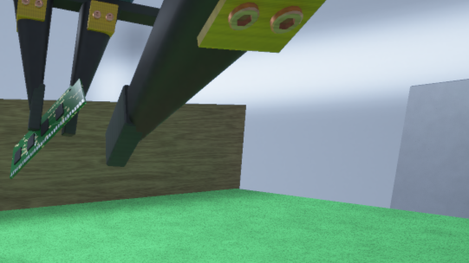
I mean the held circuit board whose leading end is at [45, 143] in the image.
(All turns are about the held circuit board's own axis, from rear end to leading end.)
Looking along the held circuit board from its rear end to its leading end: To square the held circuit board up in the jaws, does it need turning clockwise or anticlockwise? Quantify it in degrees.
31.9° clockwise
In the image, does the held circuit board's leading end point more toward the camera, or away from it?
toward
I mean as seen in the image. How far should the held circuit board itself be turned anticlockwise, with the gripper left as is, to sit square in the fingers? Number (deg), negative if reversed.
31.9
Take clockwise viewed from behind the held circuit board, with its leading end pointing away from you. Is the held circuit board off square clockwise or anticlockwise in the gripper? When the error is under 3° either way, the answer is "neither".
anticlockwise
